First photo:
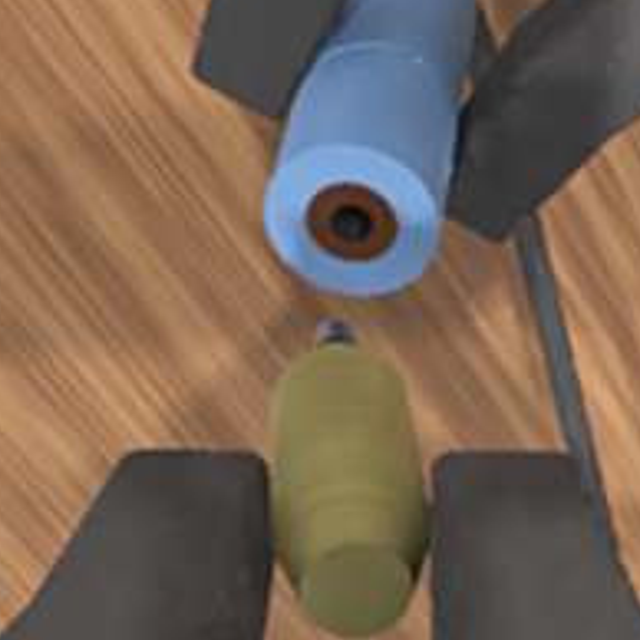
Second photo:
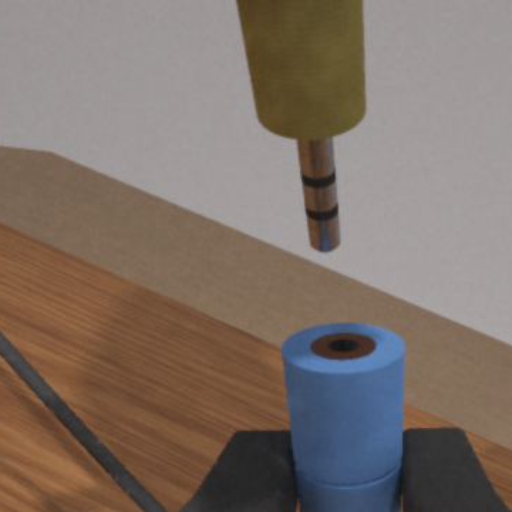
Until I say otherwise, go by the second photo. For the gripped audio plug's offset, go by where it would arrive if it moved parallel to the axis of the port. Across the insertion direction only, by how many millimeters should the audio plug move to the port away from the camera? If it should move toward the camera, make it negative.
-3.3 mm
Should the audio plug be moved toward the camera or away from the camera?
toward the camera
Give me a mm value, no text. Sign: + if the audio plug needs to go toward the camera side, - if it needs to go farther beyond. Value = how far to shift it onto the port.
3.3
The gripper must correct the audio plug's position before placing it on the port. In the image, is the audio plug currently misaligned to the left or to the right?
To the left
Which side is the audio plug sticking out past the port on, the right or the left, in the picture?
left
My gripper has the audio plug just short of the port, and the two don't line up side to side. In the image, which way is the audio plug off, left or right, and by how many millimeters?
Left, 1.5 mm
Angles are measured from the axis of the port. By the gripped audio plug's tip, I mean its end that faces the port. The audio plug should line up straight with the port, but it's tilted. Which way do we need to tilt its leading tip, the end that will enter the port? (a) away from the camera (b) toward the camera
b
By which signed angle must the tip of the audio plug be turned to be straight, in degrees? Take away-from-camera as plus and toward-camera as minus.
-21.3°
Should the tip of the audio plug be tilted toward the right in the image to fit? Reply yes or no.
no
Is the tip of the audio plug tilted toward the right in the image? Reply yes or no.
yes
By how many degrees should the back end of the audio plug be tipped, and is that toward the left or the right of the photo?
2.2°, toward the right.
